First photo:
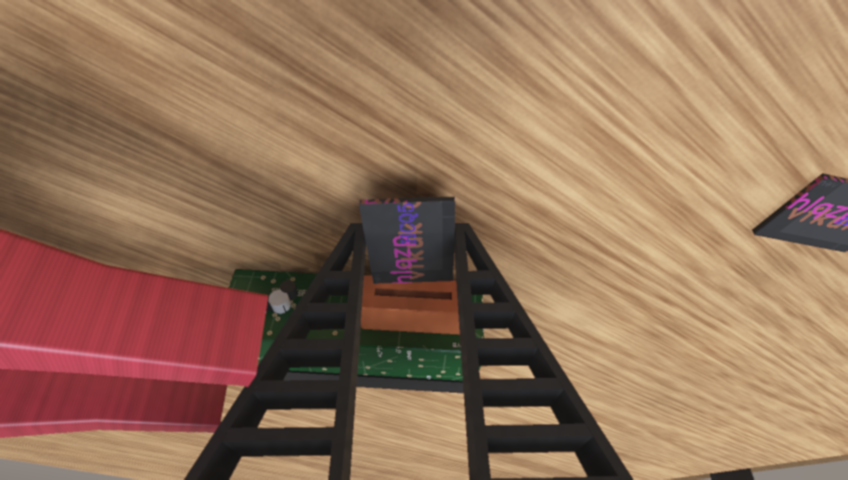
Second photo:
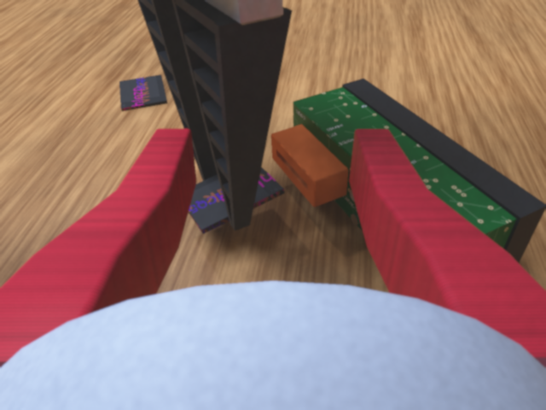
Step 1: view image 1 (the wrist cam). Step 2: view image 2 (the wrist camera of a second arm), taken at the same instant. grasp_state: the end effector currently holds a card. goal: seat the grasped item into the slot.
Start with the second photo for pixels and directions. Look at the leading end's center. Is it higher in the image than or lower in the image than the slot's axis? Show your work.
Leading end at (268, 174), slot at (291, 169)
Gap along the axis ≈ 9.6 mm
Pushed straight in, it lands at (291, 166)
Its miss has a component of 2.3 px toward the top of the picture
Scale that way ≈ 2.66 px/mm
Offset = 2.3 / 2.66 = 0.9 mm
=> Higher

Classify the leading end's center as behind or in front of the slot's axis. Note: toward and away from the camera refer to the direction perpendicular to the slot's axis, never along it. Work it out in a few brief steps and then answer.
The second photo: leading end at (268, 174), slot at (291, 169)
The first photo: leading end at (413, 280), slot at (413, 293)
Let g be the gap along the axis, d the offset away from the second photo's camera, and s the offset downward in the second photo
s ≈ -0.9 mm
In the second photo it looks 8.7 mm out along the axis: 0.93 g + 0.36 d = 8.7
In the first photo it looks 0.0 mm across the axis (right is positive): 0.79 d - 0.62 s = 0.0
Solving: g = 9.6 mm, d = -0.7 mm
=> In front

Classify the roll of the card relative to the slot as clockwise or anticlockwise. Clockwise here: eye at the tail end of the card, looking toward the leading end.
Anticlockwise

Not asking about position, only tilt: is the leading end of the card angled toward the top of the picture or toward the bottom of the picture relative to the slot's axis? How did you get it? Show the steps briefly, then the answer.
Leading end at (268, 174)
30 mm back along its center line: (194, 210)
If it were straight, that would be at (190, 201)
The difference has a component of 9.3 px toward the bottom of the picture
At about 2.87 px/mm, that's 9.3 / 2.87 = 3.2 mm
Its tail end leans asin(3.2 / 30) = 6° that way, so its leading end points toward the top of the picture
=> Up
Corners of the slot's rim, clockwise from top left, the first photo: (375, 287), (451, 292), (451, 299), (374, 295)
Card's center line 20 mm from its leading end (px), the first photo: (409, 233)
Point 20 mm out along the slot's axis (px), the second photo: (242, 186)
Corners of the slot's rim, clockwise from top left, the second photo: (276, 149), (307, 184), (307, 190), (276, 155)
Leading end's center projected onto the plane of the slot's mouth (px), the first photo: (413, 296)
